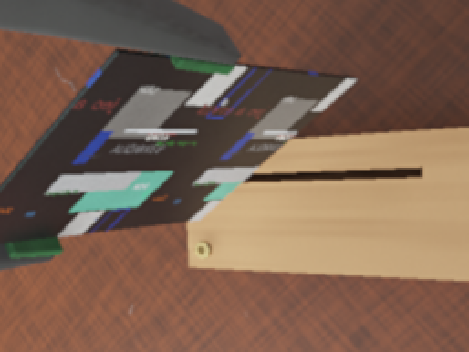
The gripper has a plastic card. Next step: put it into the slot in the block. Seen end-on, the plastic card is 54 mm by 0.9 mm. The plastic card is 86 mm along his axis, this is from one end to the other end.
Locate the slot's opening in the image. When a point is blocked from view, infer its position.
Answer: x=312, y=176
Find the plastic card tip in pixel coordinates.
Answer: x=271, y=154
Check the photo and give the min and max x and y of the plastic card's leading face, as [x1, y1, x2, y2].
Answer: [201, 81, 352, 217]
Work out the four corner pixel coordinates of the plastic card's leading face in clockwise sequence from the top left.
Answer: x=201, y=214, x=350, y=81, x=352, y=84, x=203, y=217
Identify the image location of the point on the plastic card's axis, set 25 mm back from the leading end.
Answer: x=215, y=155
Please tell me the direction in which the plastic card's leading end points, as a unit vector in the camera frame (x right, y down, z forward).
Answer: [0.70, -0.08, 0.71]
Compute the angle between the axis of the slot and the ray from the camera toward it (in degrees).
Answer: 26
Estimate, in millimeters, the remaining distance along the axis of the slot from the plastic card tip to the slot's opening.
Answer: 19.6 mm
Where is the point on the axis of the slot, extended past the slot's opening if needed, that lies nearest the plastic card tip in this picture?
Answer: x=276, y=180
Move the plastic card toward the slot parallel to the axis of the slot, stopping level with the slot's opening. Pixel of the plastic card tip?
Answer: x=307, y=151
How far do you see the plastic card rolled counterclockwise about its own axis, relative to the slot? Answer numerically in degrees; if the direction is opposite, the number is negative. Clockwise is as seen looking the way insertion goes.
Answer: 37
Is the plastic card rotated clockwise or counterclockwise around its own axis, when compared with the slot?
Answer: counterclockwise
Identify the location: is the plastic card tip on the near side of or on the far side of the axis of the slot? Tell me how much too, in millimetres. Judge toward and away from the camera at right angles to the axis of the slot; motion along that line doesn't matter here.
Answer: 0.6 mm to the far side
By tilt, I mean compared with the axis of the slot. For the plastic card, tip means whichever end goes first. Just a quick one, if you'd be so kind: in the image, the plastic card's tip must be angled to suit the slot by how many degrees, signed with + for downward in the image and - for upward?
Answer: -2°
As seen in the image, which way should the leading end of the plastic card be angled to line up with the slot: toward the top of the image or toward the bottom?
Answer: top
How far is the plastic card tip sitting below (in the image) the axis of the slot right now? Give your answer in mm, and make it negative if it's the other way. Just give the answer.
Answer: -6.6
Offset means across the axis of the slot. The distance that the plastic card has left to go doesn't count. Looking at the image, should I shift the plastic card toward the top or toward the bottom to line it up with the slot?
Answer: Shift it toward the bottom of the image.
